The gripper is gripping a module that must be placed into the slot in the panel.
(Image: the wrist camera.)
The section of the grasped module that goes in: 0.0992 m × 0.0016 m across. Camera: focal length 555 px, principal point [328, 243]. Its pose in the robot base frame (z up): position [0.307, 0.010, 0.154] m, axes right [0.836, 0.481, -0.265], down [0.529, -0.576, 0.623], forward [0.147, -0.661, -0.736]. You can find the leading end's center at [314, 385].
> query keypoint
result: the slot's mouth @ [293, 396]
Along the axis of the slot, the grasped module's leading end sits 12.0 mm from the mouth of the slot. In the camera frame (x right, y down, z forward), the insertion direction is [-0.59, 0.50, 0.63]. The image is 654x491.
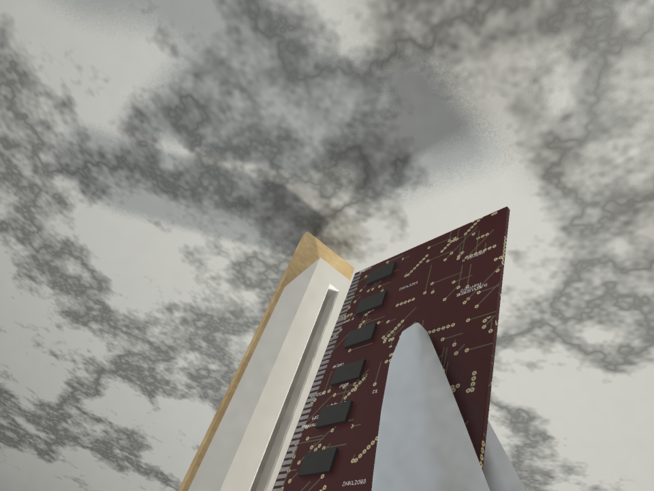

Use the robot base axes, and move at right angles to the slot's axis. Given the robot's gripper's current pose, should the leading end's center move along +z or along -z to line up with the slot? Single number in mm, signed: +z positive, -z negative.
-1
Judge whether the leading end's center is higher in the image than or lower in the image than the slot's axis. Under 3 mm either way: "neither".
neither
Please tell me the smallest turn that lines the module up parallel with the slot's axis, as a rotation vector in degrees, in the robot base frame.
[-3, 0, 10]
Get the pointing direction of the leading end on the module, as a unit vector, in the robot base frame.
[-0.31, -0.95, -0.04]
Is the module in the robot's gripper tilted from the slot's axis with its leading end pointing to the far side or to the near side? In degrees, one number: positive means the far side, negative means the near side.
-3
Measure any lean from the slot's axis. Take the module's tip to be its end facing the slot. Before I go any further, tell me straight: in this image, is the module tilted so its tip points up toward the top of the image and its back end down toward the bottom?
Yes
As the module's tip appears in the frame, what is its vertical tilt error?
Tip tilted up
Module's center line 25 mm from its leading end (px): [375, 367]
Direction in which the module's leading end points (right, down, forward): [-0.70, 0.36, 0.62]
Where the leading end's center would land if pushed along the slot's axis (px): [292, 397]
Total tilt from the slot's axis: 11 degrees
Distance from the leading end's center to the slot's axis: 1 mm
